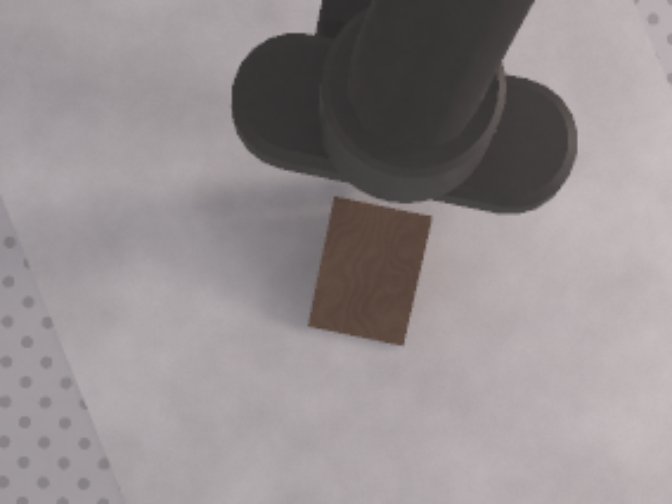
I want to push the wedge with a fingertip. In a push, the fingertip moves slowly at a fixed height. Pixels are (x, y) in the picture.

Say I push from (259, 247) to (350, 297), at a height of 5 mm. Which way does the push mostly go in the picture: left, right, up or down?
right

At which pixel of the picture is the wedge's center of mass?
(372, 257)

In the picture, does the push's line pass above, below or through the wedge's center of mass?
Below it

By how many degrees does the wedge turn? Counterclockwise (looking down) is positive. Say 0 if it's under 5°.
34
